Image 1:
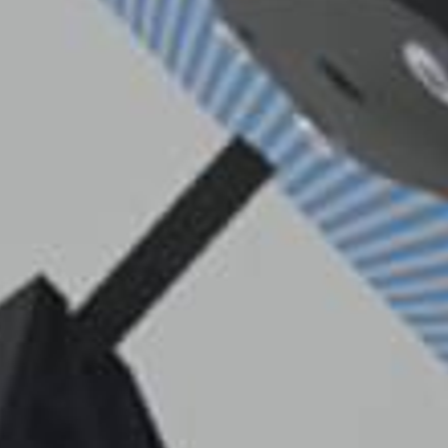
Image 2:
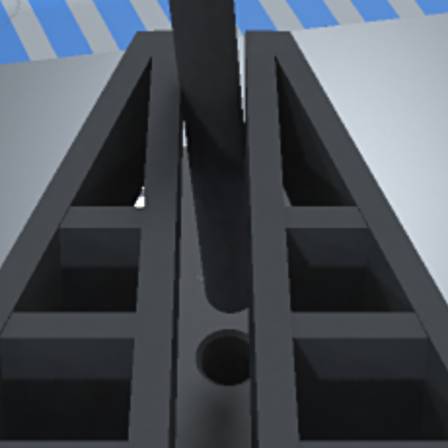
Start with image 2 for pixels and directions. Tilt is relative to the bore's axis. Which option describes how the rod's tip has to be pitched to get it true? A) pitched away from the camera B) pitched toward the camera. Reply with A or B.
B
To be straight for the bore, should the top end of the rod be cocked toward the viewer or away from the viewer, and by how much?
Away from the viewer, 4.4°
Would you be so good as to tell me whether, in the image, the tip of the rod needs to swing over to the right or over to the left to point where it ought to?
It needs to swing 3.4° over to the left.
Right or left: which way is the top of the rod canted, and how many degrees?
Left, 3.4 degrees
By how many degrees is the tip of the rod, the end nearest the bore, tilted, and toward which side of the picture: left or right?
3.4° to the right
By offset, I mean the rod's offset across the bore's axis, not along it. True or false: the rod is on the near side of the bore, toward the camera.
False
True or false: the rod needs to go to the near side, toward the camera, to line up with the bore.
True
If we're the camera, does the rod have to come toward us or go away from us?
toward us
